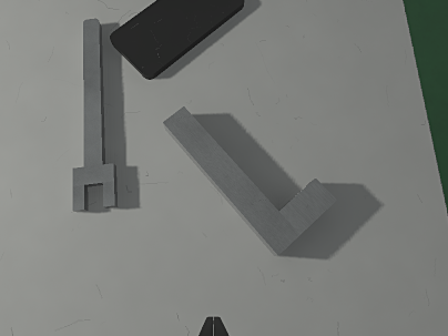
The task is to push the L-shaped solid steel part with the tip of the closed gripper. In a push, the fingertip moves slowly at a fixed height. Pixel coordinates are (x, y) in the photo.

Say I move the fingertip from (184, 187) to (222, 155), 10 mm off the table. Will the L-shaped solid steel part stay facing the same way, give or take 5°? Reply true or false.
false
